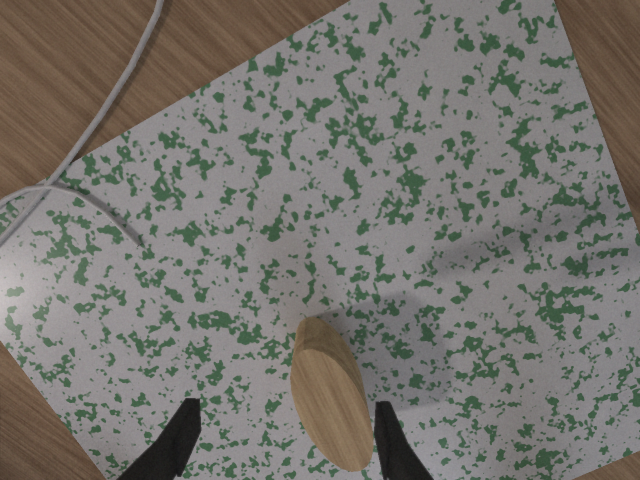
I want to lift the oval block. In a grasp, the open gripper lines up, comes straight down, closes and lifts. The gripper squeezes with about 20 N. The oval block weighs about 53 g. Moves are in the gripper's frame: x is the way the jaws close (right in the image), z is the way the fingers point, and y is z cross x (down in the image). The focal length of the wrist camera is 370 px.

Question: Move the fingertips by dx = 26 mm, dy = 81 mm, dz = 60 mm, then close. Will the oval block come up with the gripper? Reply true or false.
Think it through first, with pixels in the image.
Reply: Open fingertips: (281, 469) and (396, 470)
Their height above the table: 27 mm
Way in: clear.
Between the pads: nothing. They close 5 mm to the side of it.
Answer: false
